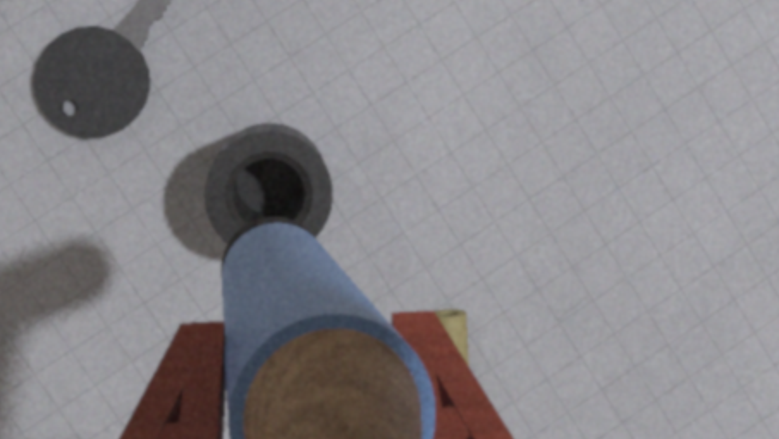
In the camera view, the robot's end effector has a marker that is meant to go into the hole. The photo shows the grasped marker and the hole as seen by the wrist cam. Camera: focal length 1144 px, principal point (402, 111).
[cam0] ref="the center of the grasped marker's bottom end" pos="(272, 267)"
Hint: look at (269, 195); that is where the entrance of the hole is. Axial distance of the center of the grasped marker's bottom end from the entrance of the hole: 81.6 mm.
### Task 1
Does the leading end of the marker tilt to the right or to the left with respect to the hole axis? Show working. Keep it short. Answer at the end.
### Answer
Leading end at (272, 267)
50 mm back along its center line: (297, 328)
If it were straight, that would be at (271, 359)
The difference has a component of 25.5 px to the right
At about 9.93 px/mm, that's 25.5 / 9.93 = 2.6 mm
Its rear end leans asin(2.6 / 50) = 3° that way, so its leading end points to the left
So: left

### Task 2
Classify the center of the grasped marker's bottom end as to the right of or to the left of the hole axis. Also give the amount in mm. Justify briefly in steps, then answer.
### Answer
Leading end at (272, 267), hole at (269, 195)
Gap along the axis ≈ 81.6 mm
Pushed straight in, it lands at (272, 195)
Its miss has a component of 3.8 px to the right
Scale that way ≈ 4.68 px/mm
Offset = 3.8 / 4.68 = 0.8 mm
So: 0.8 mm right

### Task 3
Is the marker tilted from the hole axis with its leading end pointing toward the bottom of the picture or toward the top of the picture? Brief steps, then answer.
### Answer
Leading end at (272, 267)
50 mm back along its center line: (297, 328)
If it were straight, that would be at (271, 359)
The difference has a component of 30.2 px toward the top of the picture
At about 9.76 px/mm, that's 30.2 / 9.76 = 3.1 mm
Its rear end leans asin(3.1 / 50) = 4° that way, so its leading end points toward the bottom of the picture
So: down

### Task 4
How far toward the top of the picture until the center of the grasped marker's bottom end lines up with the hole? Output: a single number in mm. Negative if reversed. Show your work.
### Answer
Leading end at (272, 267), hole at (269, 195)
Gap along the axis ≈ 81.6 mm
Pushed straight in, it lands at (272, 195)
Its miss has a component of 0.6 px toward the bottom of the picture
Scale that way ≈ 4.63 px/mm
Offset = 0.6 / 4.63 = 0.1 mm
So: 0.1
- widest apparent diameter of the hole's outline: 73 px
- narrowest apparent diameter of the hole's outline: 71 px
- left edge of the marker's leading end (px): (228, 268)
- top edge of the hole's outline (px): (268, 159)
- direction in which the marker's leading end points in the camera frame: [-0.16, 0.01, 0.99]
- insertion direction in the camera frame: [-0.11, -0.05, 0.99]
